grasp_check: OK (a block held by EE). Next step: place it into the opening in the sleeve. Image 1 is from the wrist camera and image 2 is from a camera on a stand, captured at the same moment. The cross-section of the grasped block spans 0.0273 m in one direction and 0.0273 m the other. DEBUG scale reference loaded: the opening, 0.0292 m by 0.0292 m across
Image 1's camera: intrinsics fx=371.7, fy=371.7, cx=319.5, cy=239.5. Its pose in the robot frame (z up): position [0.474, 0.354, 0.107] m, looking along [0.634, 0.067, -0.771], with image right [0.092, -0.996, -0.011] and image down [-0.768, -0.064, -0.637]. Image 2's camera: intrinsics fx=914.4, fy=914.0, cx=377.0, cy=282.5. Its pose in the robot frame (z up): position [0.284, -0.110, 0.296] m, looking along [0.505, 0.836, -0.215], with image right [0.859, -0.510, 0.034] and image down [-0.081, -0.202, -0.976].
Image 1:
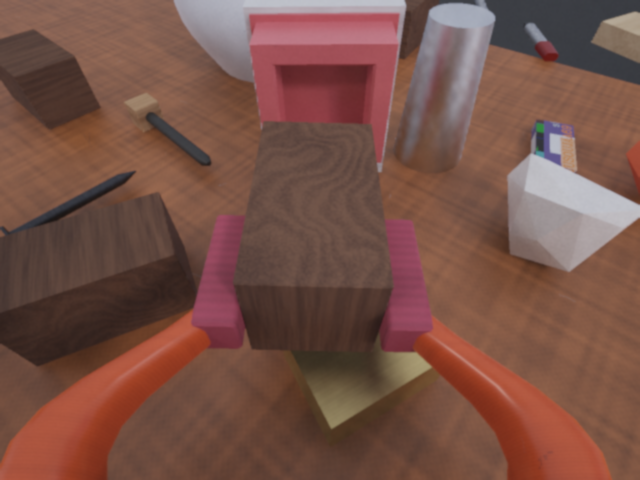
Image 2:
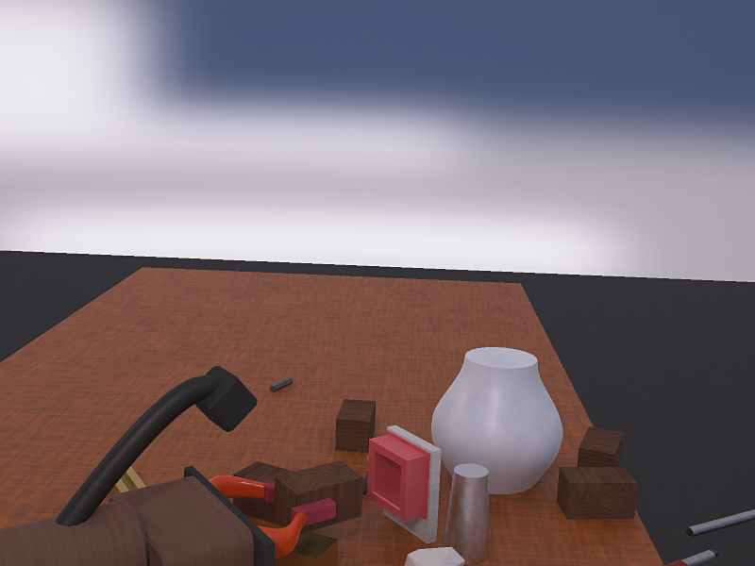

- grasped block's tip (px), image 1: (316, 164)
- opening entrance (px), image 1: (324, 111)
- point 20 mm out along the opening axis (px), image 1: (323, 149)
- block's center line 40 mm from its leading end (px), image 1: (313, 286)
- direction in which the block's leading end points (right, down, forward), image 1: [0.01, -0.77, 0.64]
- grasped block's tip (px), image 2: (351, 487)
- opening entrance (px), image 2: (386, 479)
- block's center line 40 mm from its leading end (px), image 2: (297, 502)
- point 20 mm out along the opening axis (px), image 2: (361, 486)
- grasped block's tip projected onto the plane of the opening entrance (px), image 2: (384, 478)
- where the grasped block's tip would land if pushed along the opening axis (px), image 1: (318, 112)

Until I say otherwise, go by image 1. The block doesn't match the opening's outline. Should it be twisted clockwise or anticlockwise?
anticlockwise

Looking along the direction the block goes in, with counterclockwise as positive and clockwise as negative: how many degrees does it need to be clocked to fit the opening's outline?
2.2°

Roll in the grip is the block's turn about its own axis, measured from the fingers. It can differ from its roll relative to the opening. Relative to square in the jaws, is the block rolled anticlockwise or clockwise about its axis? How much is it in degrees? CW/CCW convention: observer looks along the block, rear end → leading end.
0.0°
